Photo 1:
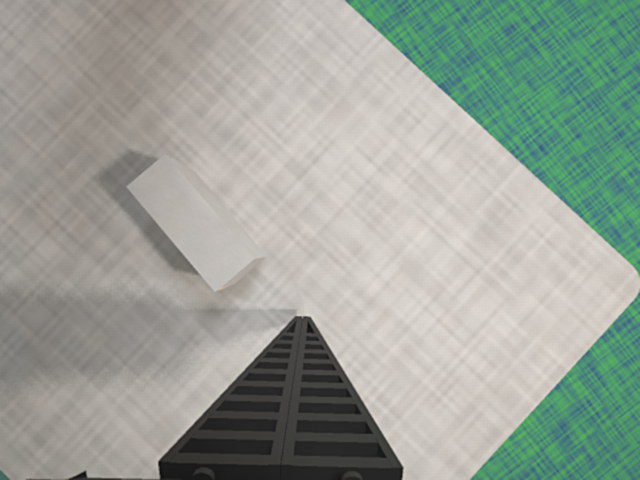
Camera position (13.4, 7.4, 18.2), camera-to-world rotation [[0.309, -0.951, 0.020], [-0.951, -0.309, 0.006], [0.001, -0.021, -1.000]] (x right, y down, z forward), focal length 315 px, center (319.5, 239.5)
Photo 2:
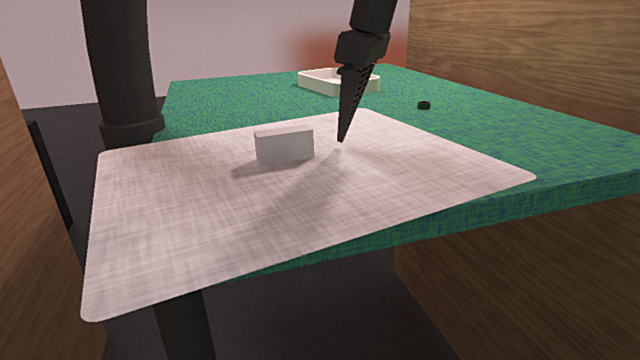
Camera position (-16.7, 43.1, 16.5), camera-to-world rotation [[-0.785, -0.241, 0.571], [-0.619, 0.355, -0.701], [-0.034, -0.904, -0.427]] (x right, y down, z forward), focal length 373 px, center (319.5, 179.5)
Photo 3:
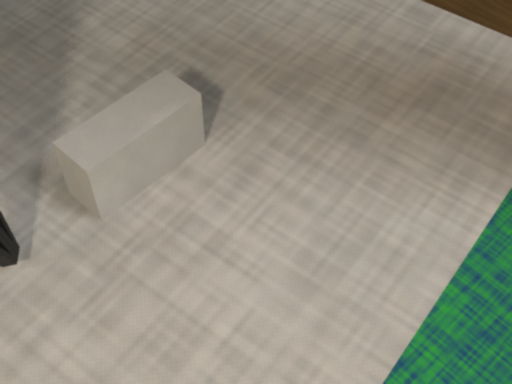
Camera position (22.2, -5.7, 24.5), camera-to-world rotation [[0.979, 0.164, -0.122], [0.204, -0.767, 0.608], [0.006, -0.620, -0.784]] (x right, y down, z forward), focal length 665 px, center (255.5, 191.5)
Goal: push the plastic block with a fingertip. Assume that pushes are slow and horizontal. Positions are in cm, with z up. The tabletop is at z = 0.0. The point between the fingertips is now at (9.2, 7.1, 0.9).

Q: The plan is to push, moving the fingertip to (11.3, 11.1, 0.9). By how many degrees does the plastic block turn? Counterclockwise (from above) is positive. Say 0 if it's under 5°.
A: 0

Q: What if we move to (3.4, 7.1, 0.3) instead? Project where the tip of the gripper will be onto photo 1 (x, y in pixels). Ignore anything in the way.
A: (271, 417)
